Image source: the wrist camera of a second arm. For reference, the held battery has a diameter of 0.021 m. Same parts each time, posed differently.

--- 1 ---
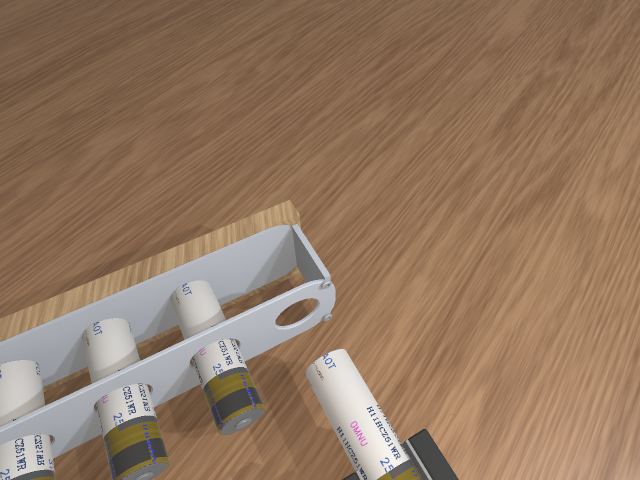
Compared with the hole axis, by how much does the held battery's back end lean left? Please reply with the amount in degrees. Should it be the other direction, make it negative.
0
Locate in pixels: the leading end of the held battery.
(325, 362)
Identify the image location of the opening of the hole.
(297, 314)
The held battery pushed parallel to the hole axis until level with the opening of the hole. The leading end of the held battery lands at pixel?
(297, 312)

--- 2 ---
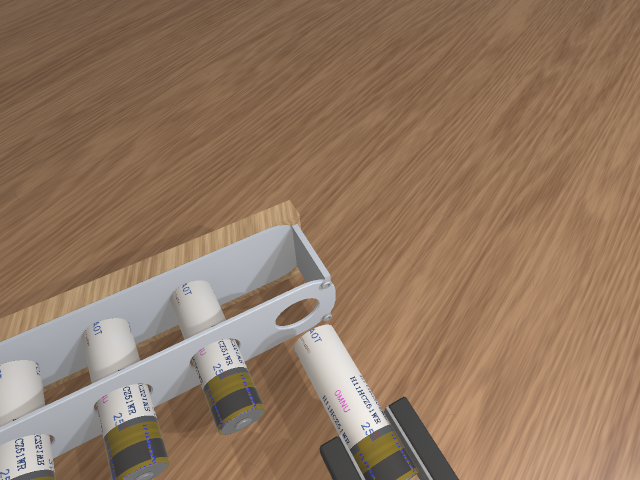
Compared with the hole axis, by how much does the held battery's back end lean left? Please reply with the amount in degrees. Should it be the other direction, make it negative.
0
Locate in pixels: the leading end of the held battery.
(313, 337)
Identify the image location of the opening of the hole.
(297, 314)
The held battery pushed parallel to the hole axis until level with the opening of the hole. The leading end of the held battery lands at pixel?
(300, 314)

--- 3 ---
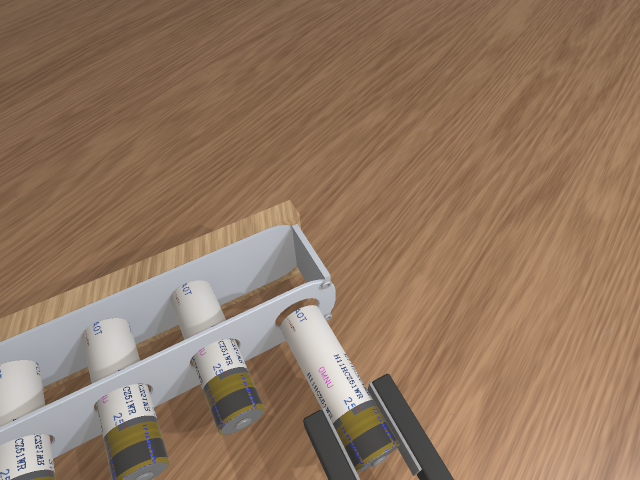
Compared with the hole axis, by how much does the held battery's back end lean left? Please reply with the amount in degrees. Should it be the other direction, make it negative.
0
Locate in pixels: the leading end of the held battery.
(299, 318)
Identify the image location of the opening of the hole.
(297, 314)
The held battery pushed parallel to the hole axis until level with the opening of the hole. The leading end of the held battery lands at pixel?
(297, 314)
